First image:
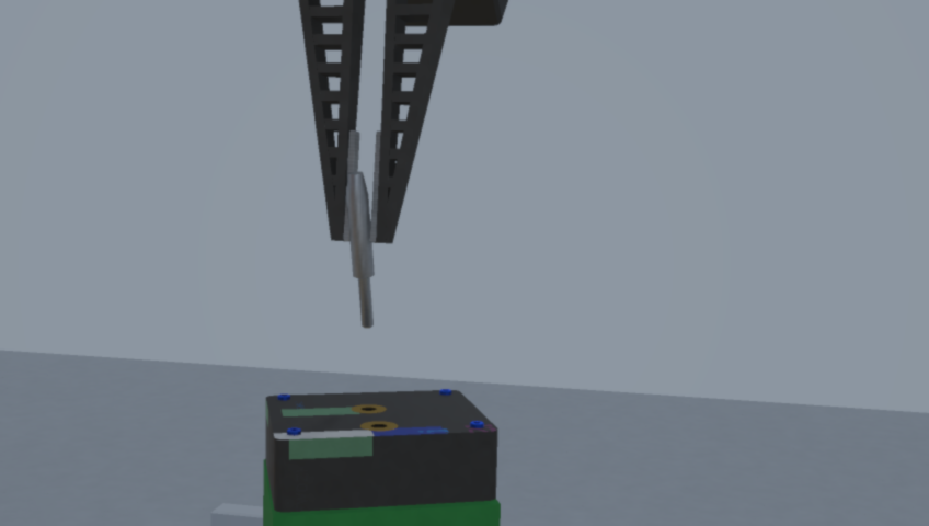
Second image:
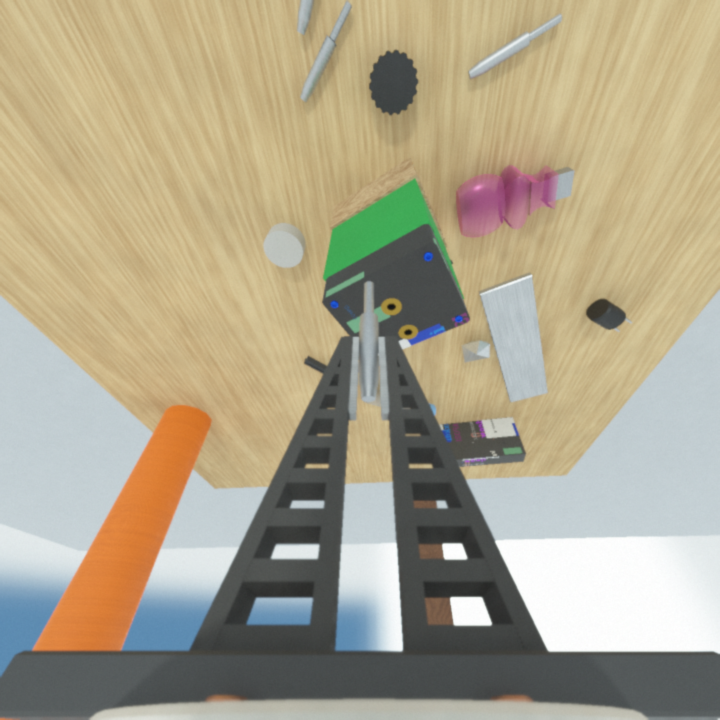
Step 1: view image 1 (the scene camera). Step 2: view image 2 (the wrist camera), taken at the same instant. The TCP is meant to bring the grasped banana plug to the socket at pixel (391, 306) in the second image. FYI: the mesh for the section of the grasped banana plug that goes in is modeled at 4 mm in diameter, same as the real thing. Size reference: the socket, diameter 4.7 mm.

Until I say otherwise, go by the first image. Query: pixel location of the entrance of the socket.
[368, 409]

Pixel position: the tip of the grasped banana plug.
[367, 326]

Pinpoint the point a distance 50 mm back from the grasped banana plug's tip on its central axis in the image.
[356, 178]

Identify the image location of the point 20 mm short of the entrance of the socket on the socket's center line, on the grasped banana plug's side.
[369, 344]

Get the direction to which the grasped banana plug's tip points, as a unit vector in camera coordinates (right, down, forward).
[0.05, 0.95, 0.31]

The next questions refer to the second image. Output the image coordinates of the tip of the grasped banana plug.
[369, 283]

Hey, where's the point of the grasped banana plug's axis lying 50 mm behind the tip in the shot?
[368, 393]

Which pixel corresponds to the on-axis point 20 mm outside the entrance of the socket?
[393, 332]

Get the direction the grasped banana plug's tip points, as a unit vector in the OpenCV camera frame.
[0.00, -0.85, 0.53]

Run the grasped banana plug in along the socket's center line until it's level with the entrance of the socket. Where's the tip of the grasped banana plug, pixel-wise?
[369, 259]

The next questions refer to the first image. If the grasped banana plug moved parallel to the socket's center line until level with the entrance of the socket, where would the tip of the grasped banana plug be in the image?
[366, 387]

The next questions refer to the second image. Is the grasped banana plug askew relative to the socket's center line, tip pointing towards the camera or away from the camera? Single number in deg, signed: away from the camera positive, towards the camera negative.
-13

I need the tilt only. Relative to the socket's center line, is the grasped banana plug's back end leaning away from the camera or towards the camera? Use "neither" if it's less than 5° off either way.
away

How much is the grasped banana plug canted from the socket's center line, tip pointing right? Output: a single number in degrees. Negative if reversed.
1

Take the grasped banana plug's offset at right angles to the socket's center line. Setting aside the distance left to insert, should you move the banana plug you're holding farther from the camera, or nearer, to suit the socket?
Farther

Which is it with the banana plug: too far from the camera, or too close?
Too close to the camera, 27 mm.
